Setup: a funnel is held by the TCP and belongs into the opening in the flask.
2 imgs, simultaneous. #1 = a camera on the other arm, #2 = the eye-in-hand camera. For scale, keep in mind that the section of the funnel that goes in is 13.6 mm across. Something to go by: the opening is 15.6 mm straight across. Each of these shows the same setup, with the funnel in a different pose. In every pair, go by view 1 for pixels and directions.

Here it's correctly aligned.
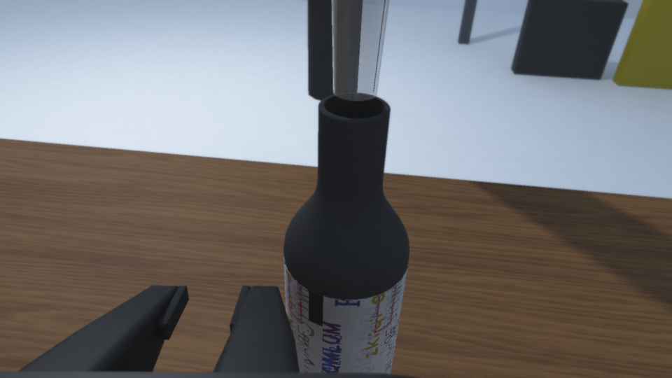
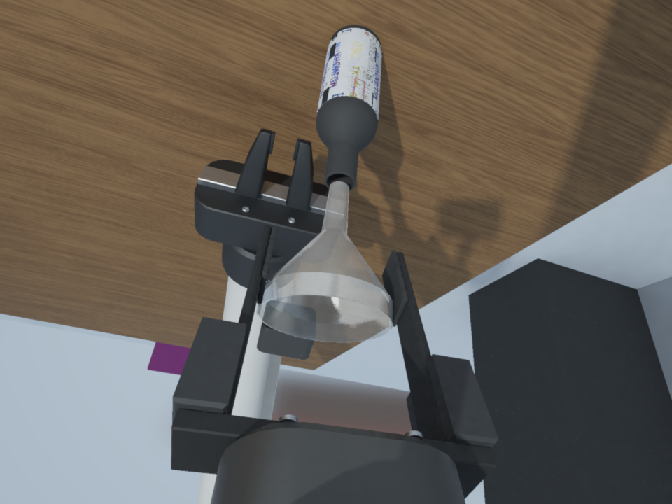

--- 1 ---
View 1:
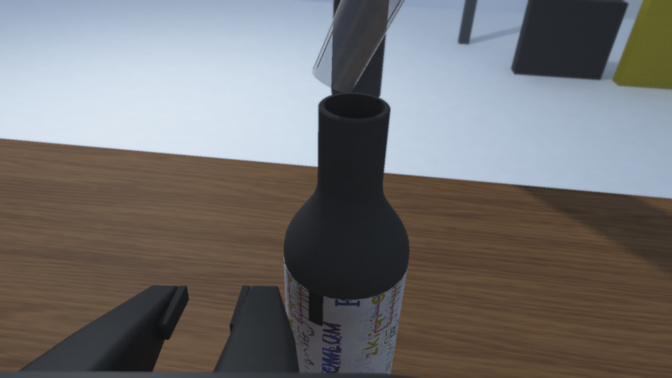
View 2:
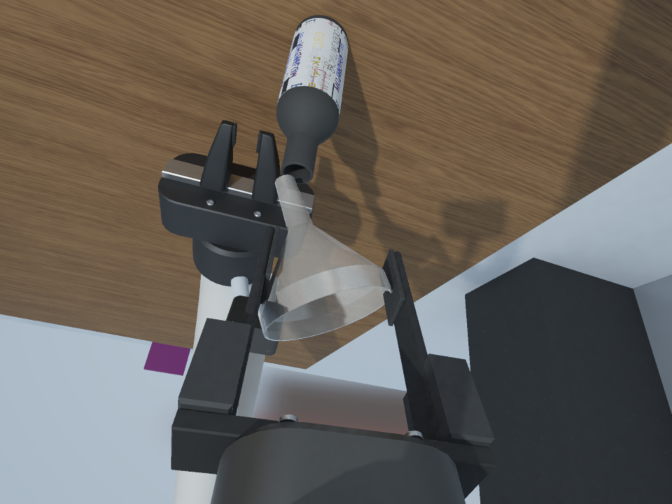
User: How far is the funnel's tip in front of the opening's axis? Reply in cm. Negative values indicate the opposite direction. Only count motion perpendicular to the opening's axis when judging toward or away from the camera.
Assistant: 0.1
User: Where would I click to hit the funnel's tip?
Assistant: (332, 80)

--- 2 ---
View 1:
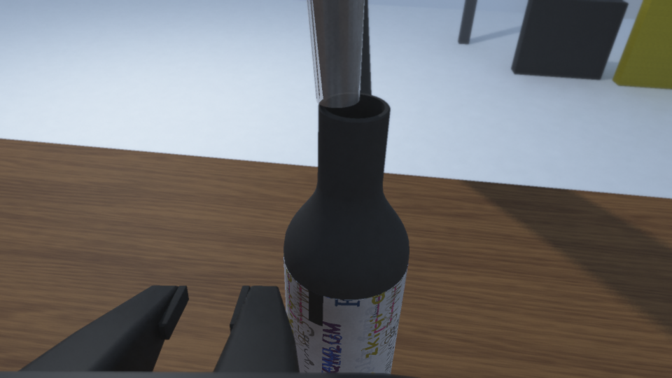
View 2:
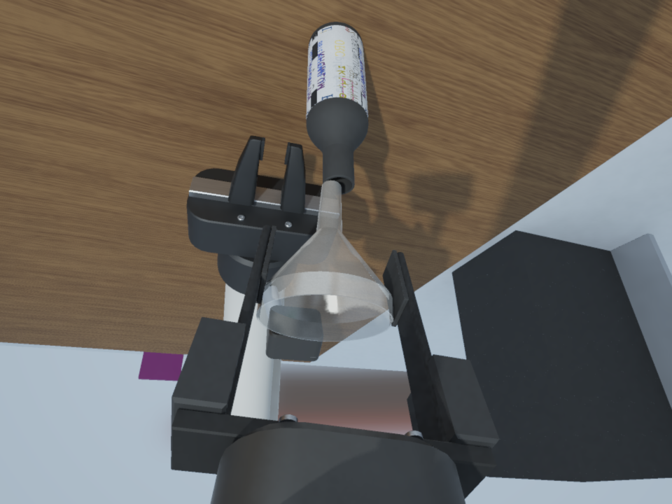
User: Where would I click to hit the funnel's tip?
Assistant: (337, 99)

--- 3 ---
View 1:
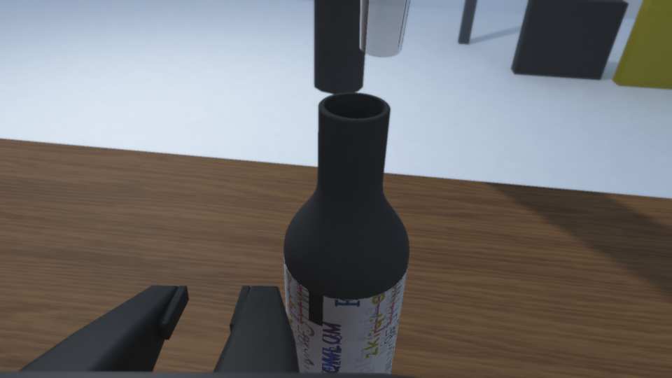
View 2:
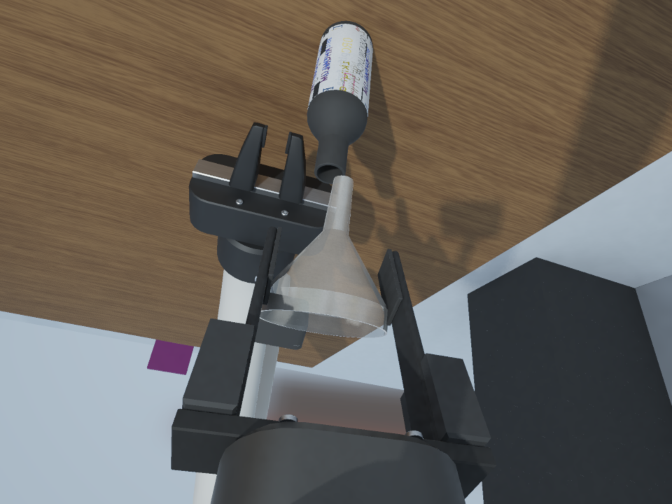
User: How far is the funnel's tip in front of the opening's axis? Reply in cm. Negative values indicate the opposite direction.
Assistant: -1.1
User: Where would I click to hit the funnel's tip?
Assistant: (380, 47)

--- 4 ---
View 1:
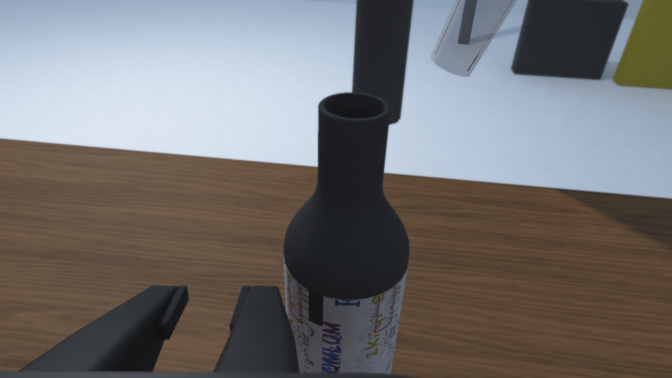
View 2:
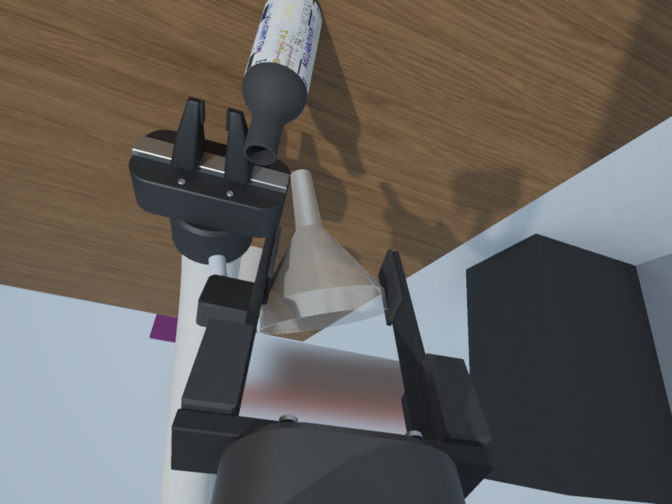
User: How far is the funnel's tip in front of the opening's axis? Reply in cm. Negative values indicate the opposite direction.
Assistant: -0.8
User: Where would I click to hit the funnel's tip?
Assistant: (450, 65)

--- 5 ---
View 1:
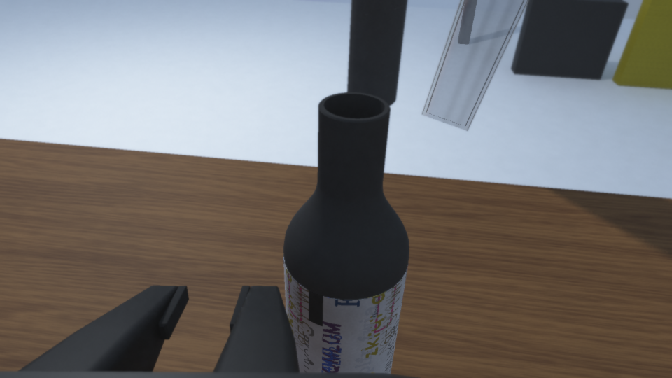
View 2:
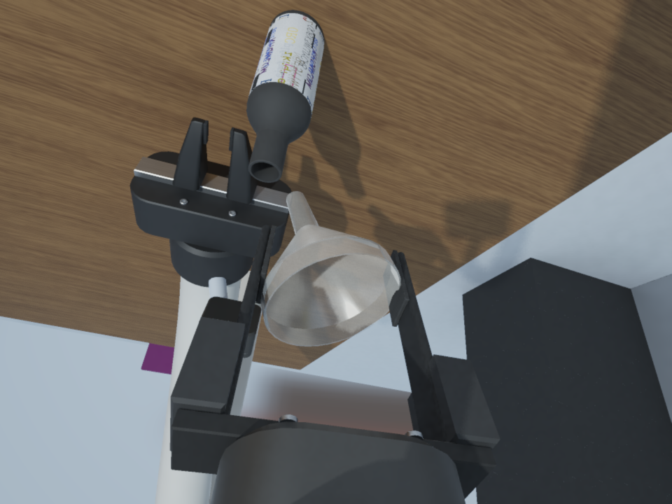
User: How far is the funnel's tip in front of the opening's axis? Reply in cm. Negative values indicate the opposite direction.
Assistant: 1.1
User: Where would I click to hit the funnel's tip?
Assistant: (444, 122)
